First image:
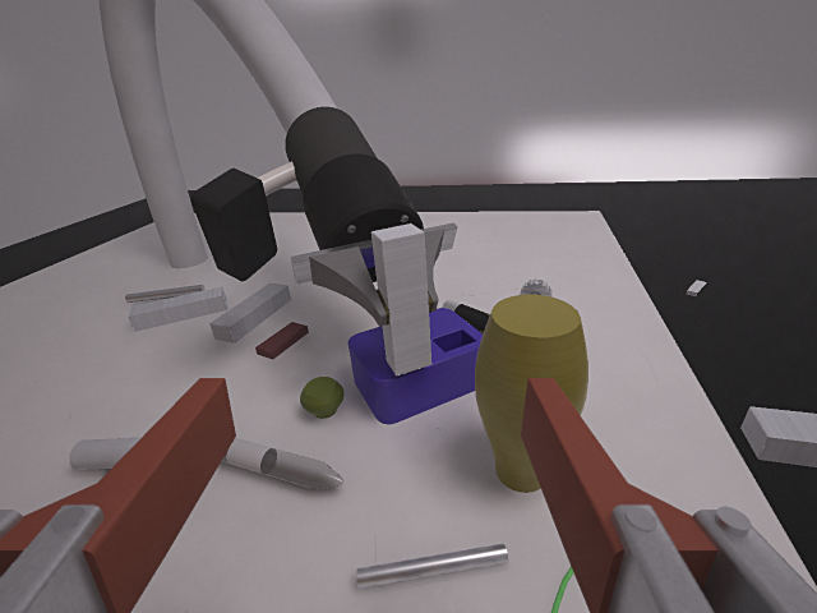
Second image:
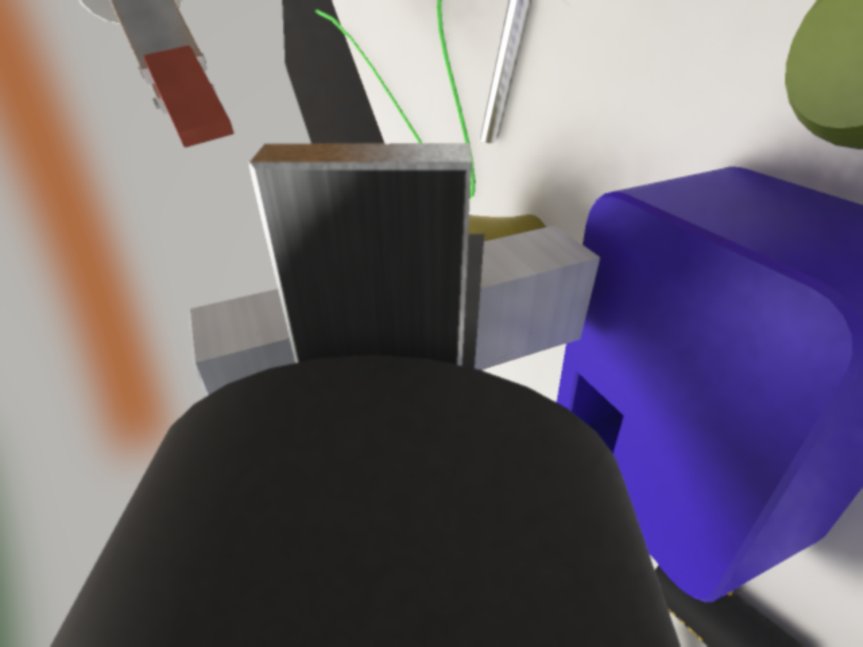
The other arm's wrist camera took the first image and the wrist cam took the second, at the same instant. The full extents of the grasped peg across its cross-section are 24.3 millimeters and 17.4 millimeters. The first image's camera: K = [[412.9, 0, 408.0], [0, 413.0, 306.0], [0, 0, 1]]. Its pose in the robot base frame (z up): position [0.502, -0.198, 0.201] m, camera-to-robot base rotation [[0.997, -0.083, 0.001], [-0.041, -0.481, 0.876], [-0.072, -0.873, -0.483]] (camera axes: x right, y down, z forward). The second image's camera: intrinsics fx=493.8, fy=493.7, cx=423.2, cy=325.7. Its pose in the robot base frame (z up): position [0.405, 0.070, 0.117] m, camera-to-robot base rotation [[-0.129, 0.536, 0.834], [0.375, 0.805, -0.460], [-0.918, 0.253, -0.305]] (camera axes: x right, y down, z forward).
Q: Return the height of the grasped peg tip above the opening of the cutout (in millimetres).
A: 4.4 mm
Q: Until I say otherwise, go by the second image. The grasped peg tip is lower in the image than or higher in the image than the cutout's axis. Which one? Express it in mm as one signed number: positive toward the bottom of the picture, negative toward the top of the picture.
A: -38.3
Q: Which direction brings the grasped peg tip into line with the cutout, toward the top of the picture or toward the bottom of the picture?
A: Down
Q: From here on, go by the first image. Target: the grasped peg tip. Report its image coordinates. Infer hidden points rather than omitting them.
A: (409, 363)
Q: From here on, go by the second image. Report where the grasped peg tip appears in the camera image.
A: (569, 282)
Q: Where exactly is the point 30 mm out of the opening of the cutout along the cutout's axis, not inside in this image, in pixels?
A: (499, 461)
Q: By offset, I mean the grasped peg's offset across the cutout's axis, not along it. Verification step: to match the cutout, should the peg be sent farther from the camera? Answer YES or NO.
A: YES
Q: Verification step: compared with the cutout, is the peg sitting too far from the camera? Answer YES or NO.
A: NO
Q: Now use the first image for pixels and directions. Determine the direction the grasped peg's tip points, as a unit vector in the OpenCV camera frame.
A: [0.07, 0.87, 0.48]
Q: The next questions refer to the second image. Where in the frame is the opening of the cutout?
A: (590, 426)
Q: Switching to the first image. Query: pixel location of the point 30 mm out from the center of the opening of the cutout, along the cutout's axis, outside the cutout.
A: (453, 302)
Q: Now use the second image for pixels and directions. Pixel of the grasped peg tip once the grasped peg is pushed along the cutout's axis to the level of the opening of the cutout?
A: (583, 278)
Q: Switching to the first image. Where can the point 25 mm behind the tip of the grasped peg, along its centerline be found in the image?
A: (406, 330)
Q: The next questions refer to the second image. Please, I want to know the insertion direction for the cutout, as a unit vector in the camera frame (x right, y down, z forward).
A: [0.92, -0.25, 0.30]
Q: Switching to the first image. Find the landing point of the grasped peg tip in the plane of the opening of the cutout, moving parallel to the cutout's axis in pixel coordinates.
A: (409, 368)
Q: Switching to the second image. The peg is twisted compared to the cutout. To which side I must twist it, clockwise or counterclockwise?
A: Counterclockwise
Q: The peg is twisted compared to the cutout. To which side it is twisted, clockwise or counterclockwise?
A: Clockwise
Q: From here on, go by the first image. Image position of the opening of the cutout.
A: (453, 339)
